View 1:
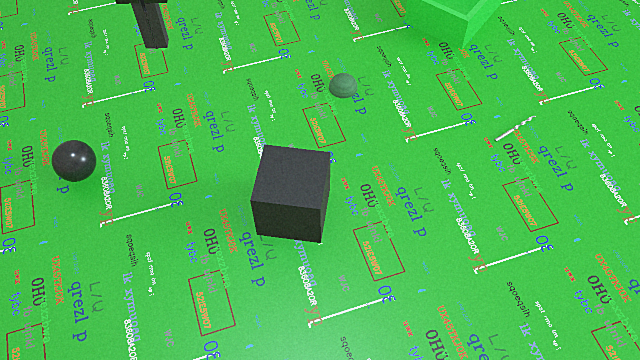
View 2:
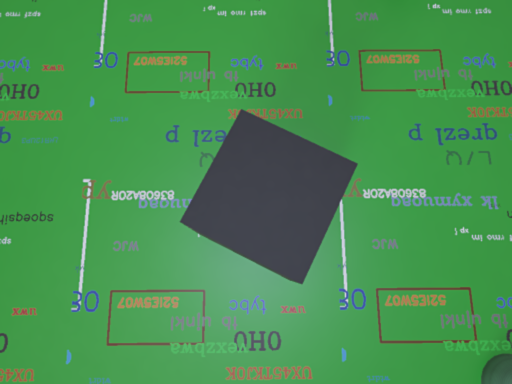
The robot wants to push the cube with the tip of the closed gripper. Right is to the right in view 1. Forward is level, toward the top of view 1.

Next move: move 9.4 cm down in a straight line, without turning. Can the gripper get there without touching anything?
Yes.
